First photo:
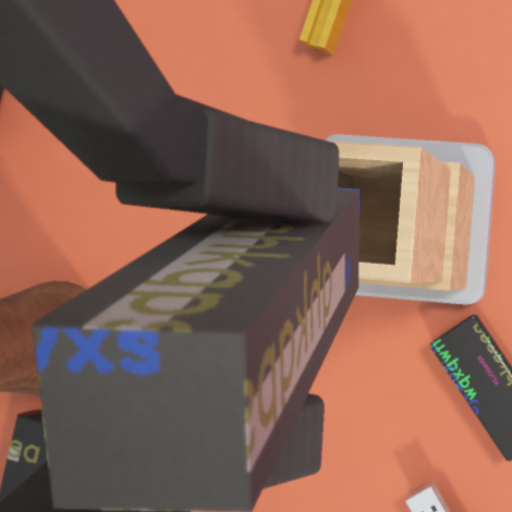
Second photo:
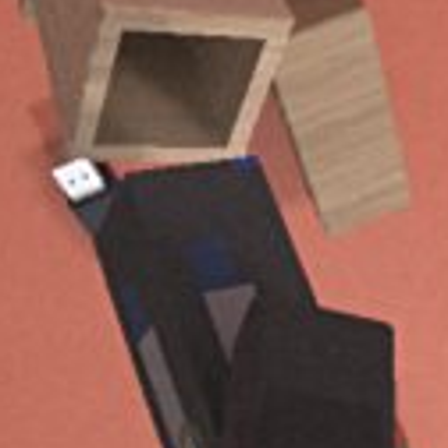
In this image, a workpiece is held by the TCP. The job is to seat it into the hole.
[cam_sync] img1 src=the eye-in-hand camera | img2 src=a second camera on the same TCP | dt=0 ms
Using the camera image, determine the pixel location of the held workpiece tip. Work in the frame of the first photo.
[308, 236]
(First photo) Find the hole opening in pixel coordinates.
[348, 209]
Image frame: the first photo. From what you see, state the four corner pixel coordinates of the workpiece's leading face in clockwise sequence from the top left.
[255, 184], [359, 188], [359, 286], [258, 282]
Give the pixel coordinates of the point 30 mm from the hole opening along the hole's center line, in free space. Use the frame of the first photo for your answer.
[293, 194]
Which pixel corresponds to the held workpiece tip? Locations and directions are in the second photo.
[172, 198]
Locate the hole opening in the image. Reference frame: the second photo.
[177, 93]
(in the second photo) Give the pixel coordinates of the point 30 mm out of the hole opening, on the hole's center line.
[238, 259]
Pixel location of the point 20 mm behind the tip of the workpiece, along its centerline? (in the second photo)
[223, 339]
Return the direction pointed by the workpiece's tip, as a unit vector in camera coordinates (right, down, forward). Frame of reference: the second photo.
[-0.38, -0.83, 0.41]
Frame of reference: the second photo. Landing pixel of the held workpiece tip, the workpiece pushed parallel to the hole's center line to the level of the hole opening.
[149, 125]
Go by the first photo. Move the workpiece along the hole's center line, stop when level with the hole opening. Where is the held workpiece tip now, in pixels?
[333, 239]
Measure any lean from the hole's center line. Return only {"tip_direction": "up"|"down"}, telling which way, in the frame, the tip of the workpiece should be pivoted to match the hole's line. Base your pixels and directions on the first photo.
{"tip_direction": "down"}
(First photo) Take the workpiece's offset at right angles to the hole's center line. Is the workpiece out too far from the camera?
Yes
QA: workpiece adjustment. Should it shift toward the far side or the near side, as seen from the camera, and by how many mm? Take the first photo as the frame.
Near side, 1.9 mm
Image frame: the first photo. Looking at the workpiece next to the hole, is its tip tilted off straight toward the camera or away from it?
Its tip is tilted off away from the camera.
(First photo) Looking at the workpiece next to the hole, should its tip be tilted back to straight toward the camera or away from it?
Its tip should be tilted back toward the camera.
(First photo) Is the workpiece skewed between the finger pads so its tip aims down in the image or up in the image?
up
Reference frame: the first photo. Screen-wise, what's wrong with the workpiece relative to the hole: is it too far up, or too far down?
It's too far down on the screen.
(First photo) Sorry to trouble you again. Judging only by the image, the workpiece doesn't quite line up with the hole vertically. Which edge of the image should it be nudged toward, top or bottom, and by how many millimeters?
Top, 6.4 mm
